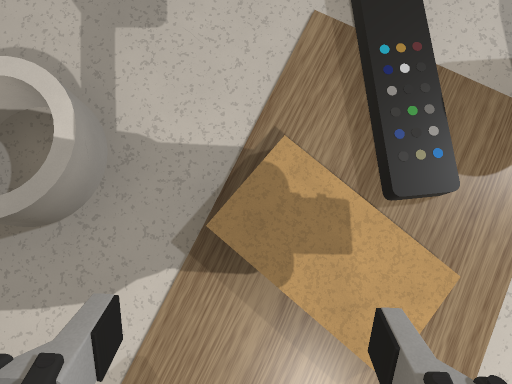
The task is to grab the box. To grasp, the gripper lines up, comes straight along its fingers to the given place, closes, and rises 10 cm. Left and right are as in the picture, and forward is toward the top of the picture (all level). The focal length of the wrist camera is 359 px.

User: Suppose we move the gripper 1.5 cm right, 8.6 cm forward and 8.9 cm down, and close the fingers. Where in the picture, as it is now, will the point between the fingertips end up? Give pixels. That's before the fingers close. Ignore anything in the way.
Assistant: (272, 159)

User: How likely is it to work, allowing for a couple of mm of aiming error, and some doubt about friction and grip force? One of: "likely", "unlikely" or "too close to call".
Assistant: unlikely

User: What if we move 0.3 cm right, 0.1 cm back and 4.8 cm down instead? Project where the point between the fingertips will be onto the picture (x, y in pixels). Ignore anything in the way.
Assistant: (253, 307)

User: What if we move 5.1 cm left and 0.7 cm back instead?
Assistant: (105, 344)

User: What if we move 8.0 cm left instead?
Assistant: (26, 323)

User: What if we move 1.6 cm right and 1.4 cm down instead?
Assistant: (287, 316)

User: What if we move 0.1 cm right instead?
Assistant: (249, 323)

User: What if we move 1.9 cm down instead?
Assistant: (247, 314)

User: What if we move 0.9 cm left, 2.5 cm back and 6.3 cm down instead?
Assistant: (229, 351)
